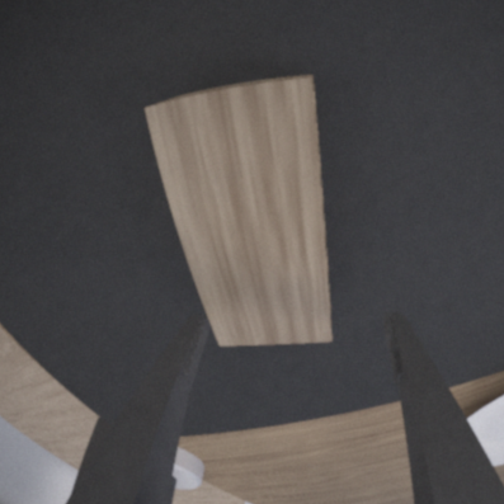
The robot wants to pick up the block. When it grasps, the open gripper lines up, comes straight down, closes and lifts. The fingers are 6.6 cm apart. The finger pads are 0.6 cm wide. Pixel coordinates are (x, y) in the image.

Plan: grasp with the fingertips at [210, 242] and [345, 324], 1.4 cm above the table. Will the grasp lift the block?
No.
